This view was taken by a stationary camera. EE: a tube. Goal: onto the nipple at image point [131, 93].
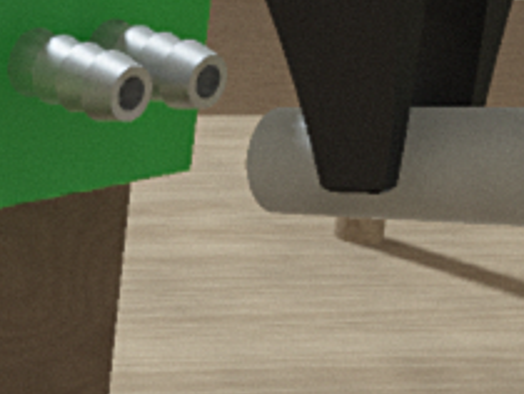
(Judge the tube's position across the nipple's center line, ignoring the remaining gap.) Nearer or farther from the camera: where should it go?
farther

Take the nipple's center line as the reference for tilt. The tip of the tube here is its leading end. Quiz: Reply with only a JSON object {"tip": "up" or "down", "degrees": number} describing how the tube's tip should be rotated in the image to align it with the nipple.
{"tip": "up", "degrees": 14}

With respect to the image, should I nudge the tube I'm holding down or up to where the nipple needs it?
up

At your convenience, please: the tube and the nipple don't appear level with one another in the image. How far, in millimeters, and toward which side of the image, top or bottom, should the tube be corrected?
Toward the top, 2.8 mm

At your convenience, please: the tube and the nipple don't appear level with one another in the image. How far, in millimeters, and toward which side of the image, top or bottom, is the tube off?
Toward the bottom, 2.8 mm
